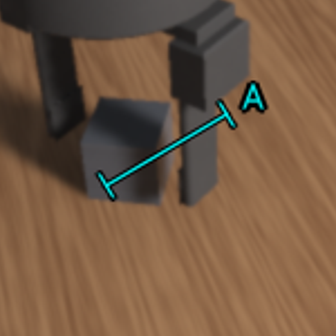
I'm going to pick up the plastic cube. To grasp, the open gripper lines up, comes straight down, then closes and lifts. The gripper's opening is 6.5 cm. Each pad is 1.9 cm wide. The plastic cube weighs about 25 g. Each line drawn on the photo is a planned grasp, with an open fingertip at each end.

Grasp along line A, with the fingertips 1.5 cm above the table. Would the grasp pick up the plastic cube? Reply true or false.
false
